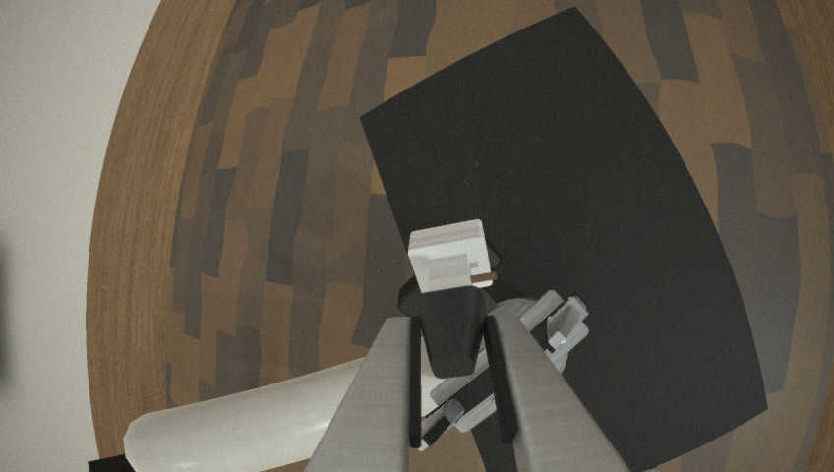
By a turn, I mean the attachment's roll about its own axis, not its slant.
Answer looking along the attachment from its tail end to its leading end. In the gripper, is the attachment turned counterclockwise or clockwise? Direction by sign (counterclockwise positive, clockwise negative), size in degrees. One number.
15
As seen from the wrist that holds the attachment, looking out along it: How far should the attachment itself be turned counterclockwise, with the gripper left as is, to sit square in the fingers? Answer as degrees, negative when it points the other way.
-15
